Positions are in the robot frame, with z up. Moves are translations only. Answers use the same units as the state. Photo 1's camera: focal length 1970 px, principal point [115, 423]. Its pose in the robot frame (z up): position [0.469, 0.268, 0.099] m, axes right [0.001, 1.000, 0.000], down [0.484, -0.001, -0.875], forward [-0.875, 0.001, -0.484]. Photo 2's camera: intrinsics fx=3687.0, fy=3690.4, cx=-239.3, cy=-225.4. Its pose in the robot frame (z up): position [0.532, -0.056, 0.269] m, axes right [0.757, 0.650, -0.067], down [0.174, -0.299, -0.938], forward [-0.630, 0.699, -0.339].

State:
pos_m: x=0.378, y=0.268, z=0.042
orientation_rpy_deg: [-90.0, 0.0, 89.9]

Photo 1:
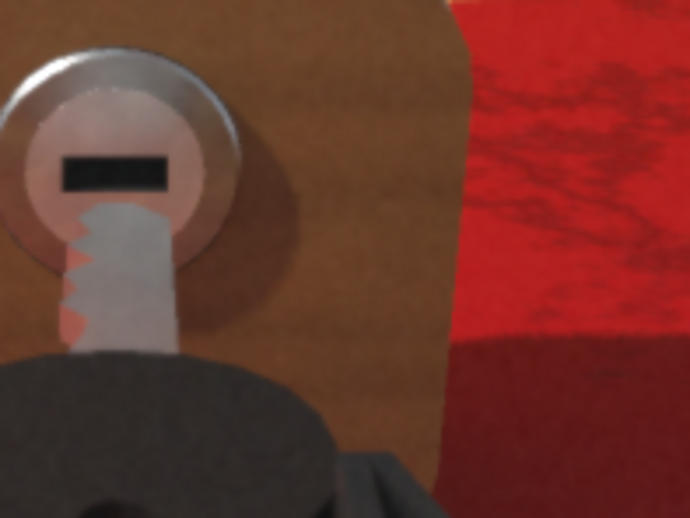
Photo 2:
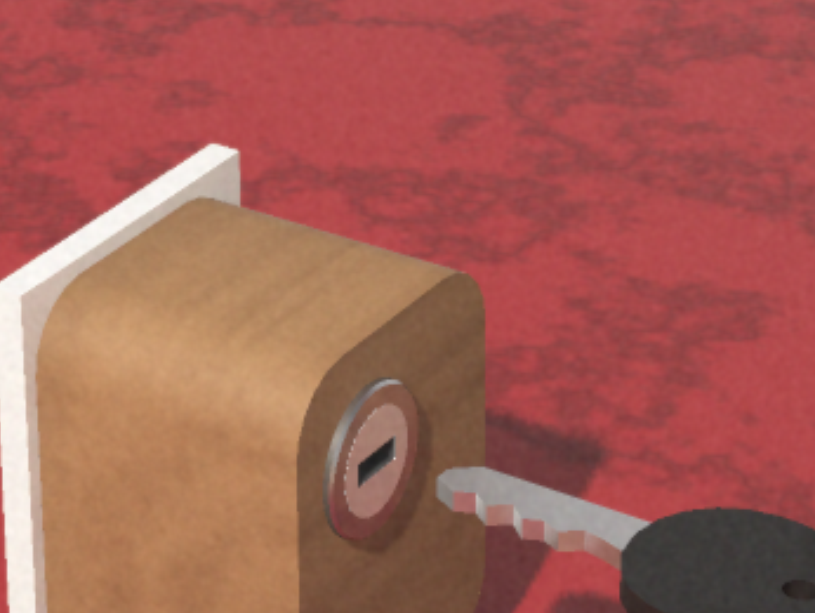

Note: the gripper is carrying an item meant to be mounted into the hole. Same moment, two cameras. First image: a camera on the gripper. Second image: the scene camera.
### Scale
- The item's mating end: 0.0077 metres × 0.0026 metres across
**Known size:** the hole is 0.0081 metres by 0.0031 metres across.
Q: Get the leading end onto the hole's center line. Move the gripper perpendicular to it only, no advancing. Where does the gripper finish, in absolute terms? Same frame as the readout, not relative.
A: x=0.378, y=0.268, z=0.042
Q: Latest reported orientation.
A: [-90.0, 0.0, 89.9]
